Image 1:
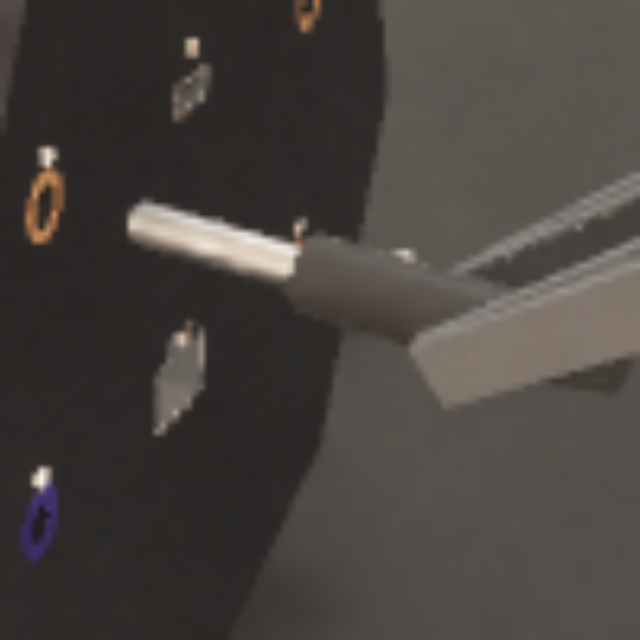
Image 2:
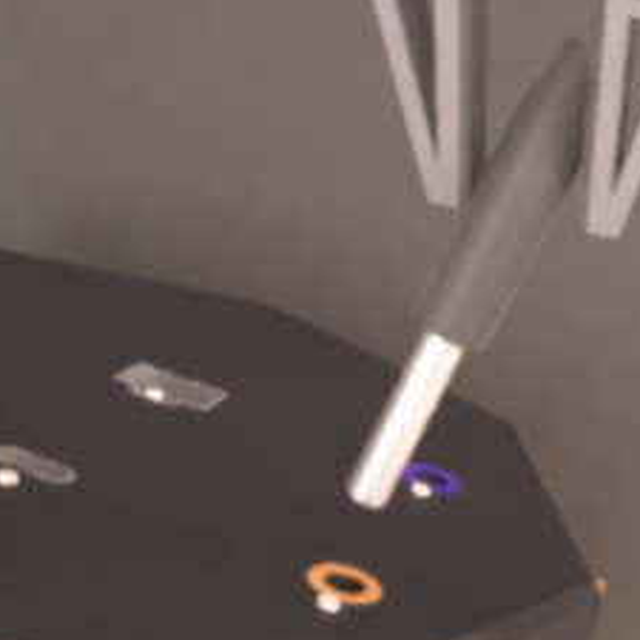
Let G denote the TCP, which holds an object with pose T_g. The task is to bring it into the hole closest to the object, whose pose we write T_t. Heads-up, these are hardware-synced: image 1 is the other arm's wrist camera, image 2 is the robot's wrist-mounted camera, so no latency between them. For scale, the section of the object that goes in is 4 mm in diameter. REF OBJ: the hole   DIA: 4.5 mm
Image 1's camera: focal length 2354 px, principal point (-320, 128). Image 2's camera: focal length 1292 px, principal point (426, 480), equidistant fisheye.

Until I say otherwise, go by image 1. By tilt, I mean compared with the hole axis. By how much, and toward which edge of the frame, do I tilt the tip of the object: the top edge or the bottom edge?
5° toward the bottom edge
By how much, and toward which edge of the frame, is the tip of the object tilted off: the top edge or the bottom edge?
5° toward the top edge
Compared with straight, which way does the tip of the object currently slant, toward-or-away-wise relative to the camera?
Away from the camera
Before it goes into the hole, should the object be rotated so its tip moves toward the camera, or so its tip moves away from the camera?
It should be rotated so its tip moves toward the camera.
